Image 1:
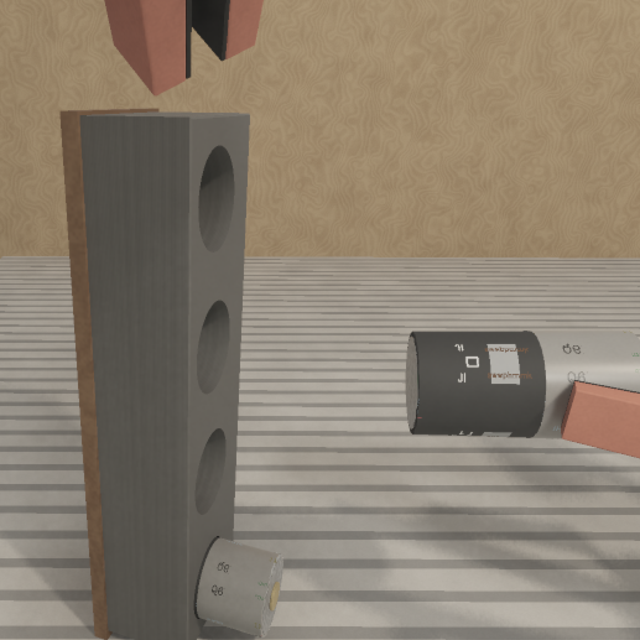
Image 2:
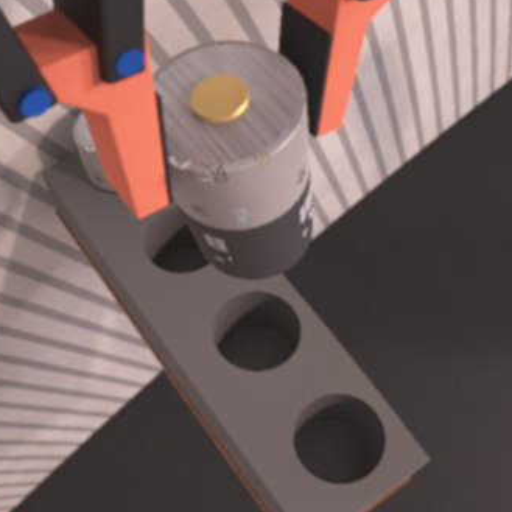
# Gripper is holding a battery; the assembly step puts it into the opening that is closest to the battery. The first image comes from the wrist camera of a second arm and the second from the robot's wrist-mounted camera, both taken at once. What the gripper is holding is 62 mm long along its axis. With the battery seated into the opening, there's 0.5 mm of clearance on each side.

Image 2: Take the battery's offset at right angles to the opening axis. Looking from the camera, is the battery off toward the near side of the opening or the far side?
Far side
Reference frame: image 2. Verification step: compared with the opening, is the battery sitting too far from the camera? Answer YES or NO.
YES
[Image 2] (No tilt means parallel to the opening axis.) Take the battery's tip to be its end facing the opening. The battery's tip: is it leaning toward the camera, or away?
away
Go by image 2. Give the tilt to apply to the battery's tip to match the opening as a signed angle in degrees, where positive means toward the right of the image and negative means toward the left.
-6.0°
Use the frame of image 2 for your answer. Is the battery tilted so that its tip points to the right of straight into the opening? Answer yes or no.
yes
